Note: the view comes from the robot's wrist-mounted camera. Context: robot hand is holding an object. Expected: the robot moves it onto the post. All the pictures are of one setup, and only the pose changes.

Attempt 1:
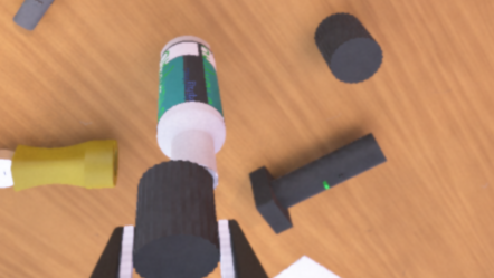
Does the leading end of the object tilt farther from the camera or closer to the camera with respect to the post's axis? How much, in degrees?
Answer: closer, 5°

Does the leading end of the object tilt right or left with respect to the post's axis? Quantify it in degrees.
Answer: 0°

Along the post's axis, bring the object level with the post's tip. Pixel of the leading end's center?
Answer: (175, 177)

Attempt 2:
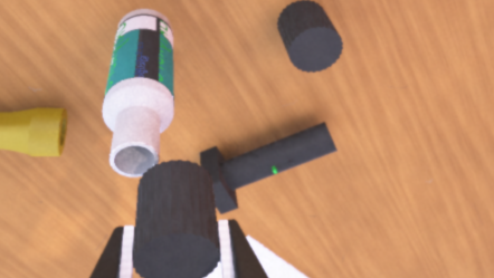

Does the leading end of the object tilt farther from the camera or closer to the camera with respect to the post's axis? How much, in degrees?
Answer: 0°

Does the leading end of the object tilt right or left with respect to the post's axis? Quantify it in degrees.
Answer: 0°

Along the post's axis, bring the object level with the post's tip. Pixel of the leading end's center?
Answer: (175, 173)

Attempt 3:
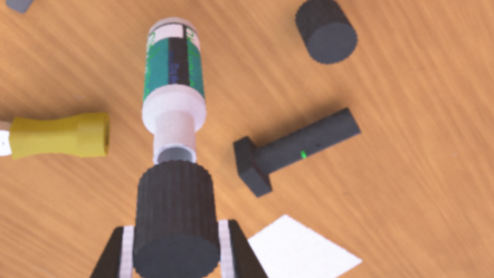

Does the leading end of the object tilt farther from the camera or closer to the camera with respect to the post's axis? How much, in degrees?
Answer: 0°

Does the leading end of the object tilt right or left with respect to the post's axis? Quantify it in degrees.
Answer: 0°

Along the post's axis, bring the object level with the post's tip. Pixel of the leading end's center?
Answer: (175, 143)

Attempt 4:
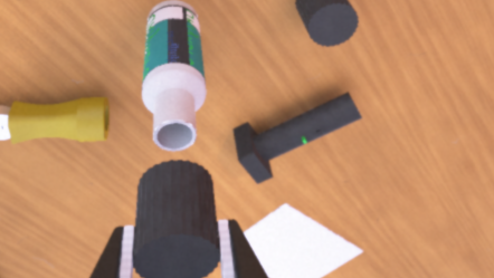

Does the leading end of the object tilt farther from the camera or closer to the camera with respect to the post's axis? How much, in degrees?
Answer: 0°

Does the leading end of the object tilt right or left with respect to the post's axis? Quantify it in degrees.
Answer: 0°

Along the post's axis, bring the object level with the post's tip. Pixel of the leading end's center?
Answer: (174, 136)

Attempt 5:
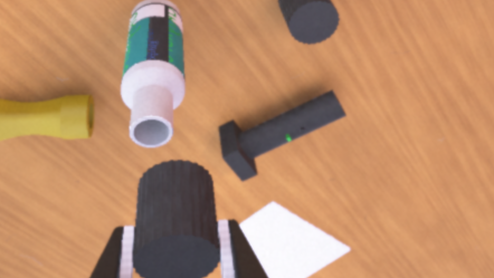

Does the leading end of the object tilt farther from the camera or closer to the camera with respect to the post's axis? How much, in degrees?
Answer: 0°

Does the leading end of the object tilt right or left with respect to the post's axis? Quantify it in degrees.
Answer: 0°

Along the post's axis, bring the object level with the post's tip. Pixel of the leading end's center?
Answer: (175, 131)

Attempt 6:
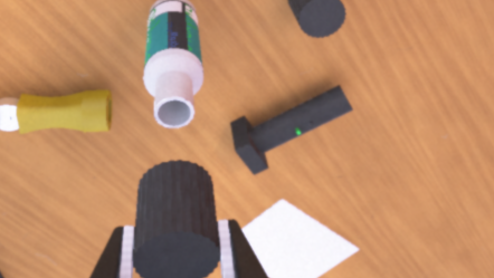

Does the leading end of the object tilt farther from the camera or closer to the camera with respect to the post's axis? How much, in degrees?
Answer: 0°

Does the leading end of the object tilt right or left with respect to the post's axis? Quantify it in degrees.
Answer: 0°

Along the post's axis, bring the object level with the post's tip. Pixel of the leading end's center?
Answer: (174, 112)

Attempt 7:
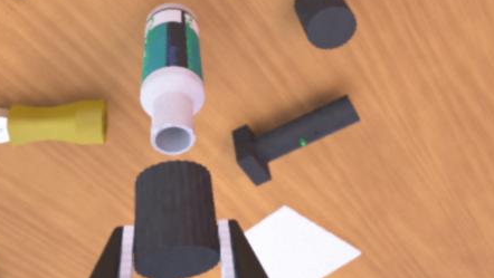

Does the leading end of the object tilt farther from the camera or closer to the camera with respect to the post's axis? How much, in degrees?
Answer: closer, 11°

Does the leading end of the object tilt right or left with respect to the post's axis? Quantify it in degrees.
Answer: left, 2°

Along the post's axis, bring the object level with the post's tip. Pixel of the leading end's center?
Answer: (172, 131)
